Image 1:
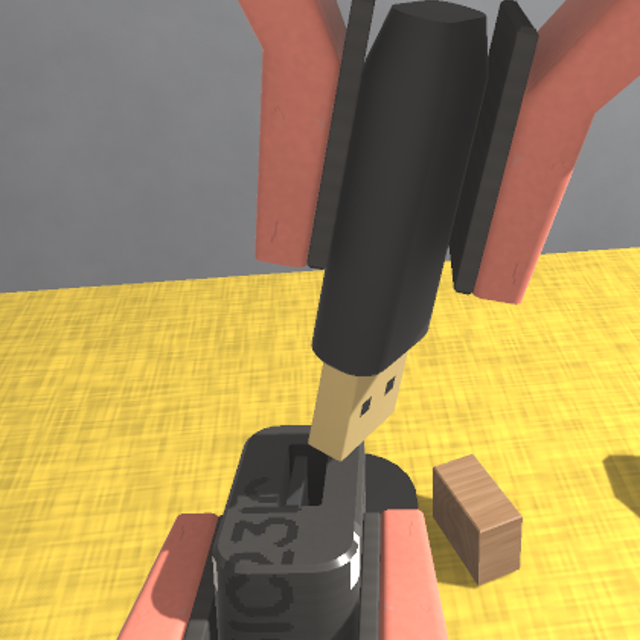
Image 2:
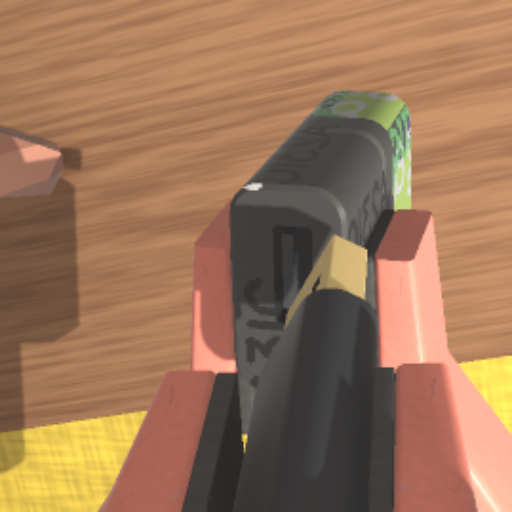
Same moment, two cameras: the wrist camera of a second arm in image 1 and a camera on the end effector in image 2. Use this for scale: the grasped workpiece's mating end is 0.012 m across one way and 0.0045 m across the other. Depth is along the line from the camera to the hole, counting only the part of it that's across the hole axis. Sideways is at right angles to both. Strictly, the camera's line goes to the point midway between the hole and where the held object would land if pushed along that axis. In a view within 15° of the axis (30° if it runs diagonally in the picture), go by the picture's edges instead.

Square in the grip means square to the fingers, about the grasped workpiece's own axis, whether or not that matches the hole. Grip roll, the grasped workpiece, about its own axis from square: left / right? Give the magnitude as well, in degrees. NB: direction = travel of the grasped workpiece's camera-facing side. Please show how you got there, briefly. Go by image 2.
Across its tip, its midline runs from (309, 273) to (344, 289)
Square in the fingers, that would run from (307, 282) to (346, 281)
So it's rolled about 30° right
=> right, 30 deg

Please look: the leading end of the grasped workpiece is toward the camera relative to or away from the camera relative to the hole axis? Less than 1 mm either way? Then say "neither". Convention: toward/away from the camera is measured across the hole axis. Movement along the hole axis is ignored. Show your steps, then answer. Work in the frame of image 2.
Image 2: tip at (327, 281), hole at (293, 275)
Image 1: tip at (352, 428), hole at (304, 473)
Let g be the gap along the axis, d the offset away from image 2's camera, and s the offset to the right in image 2
s ≈ 3.7 mm
In image 2 it looks -1.5 mm out along the axis: 0.52 g + 0.86 d - 0.02 s = -1.5
In image 1 it looks 4.5 mm out along the axis: 0.84 g - 0.43 d - 0.33 s = 4.5
Solving: g = 4.6 mm, d = -4.4 mm
=> toward

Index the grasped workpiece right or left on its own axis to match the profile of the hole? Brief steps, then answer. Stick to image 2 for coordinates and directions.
Across its tip, its midline runs from (309, 273) to (344, 289)
Matched to the hole, that would run from (307, 282) to (346, 281)
So it's rolled about 30° right
=> left
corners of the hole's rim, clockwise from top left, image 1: (289, 444), (329, 443), (321, 505), (275, 506)
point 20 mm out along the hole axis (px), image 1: (298, 309)
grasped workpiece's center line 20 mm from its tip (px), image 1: (384, 276)
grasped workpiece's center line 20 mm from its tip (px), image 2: (312, 402)
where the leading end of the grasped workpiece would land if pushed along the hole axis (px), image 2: (337, 264)
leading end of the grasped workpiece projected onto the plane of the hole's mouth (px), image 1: (353, 463)

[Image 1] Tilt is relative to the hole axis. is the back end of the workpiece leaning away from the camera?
no

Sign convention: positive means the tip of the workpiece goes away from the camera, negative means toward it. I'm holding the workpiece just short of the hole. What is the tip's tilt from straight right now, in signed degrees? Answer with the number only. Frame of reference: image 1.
9
